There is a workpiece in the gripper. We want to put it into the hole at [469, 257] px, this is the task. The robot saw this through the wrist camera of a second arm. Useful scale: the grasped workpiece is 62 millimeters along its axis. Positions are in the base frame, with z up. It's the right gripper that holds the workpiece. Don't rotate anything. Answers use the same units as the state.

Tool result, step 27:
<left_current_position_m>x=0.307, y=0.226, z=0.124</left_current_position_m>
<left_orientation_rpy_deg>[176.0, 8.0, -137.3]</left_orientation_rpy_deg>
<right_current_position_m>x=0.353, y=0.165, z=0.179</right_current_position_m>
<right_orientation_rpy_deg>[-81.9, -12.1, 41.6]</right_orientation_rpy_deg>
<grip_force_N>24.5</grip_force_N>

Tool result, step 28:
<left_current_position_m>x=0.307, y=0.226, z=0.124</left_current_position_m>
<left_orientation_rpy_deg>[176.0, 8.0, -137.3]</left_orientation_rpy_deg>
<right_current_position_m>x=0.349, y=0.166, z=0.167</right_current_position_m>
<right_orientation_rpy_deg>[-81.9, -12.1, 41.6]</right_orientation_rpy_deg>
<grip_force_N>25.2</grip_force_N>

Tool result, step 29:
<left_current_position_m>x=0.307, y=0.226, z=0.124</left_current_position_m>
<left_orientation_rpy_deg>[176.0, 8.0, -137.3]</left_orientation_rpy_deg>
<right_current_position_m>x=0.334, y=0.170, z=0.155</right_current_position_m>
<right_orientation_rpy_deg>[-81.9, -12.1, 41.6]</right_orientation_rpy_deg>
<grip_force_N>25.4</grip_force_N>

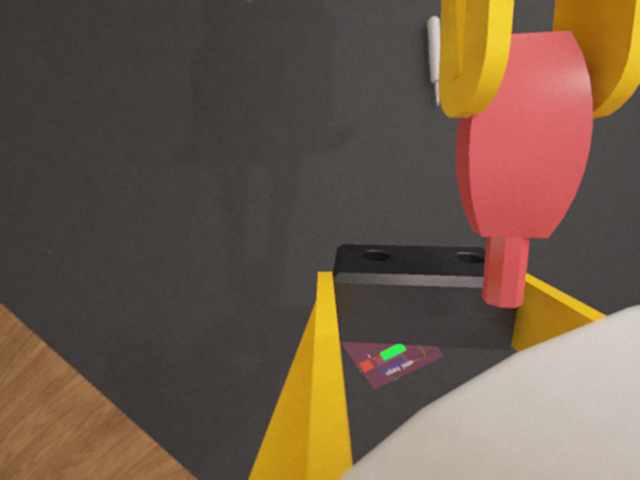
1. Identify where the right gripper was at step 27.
x=0.353, y=0.165, z=0.179
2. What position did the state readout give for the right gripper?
x=0.334, y=0.170, z=0.155
